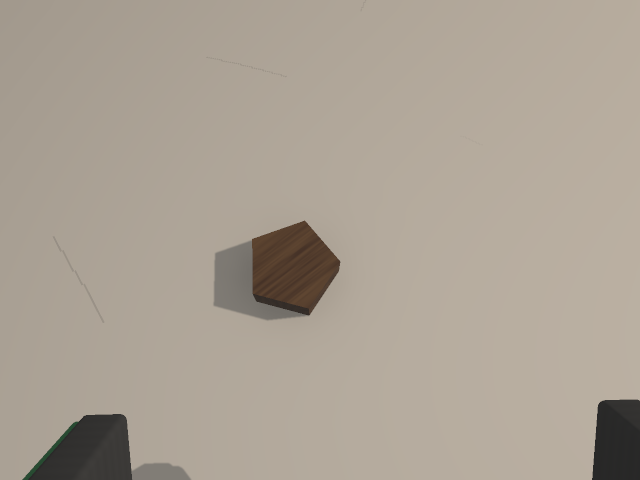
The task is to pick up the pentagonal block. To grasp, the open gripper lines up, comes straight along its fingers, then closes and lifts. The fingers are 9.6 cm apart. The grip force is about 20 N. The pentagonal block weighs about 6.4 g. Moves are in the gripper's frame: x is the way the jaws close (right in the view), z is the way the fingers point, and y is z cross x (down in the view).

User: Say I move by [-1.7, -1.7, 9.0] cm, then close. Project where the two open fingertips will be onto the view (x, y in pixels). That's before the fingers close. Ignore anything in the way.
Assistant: [167, 282] and [419, 276]

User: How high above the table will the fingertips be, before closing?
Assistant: 1.3 cm

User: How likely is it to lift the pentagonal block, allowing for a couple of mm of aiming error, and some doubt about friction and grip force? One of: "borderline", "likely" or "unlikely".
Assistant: unlikely
